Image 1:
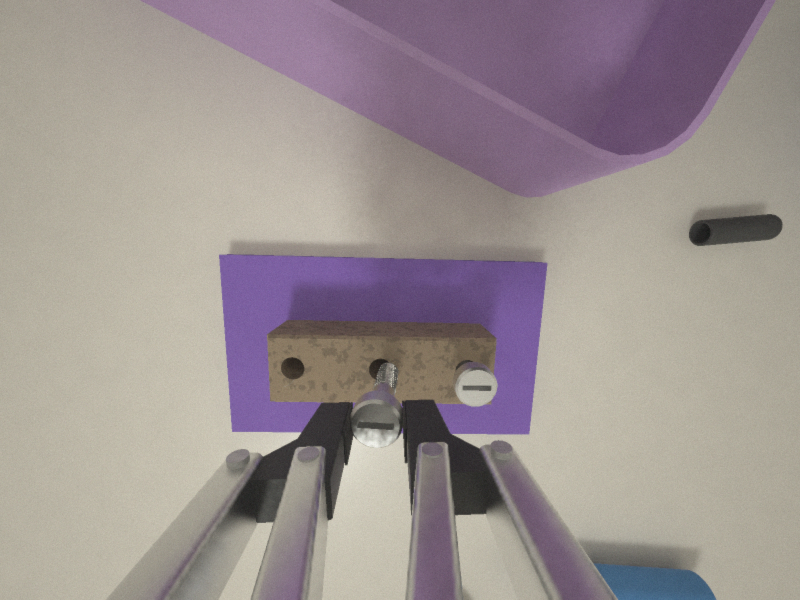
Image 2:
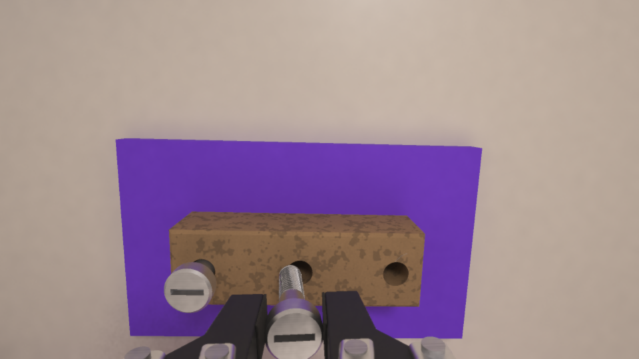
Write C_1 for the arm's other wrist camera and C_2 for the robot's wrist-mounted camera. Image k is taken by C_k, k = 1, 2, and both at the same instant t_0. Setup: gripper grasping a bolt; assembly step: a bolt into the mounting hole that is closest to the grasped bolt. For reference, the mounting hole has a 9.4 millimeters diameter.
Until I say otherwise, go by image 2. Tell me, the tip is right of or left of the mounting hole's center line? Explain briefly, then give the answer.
Tip at (290, 275), mounting hole at (299, 272)
Gap along the axis ≈ 1.9 mm
Pushed straight in, it lands at (290, 272)
Its miss has a component of 9.3 px left
Scale that way ≈ 2.77 px/mm
Offset = 9.3 / 2.77 = 3.4 mm
So: left
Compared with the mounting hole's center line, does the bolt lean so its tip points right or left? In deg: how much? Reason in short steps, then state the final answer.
Tip at (290, 275)
30 mm back along its center line: (293, 322)
If it were straight, that would be at (283, 323)
The difference has a component of 9.8 px right
At about 3.68 px/mm, that's 9.8 / 3.68 = 2.7 mm
Its back end leans asin(2.7 / 30) = 5° that way, so its tip points left
So: 5° left
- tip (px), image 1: (388, 371)
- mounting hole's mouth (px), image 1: (380, 369)
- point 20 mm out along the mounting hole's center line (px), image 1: (378, 392)
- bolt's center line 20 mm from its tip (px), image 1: (382, 395)
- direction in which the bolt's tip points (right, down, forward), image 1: [0.07, -0.19, 0.98]
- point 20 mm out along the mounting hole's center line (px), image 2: (297, 301)
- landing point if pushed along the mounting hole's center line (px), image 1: (388, 369)
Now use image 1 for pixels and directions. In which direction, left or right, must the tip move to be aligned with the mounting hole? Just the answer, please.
left
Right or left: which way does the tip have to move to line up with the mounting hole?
left
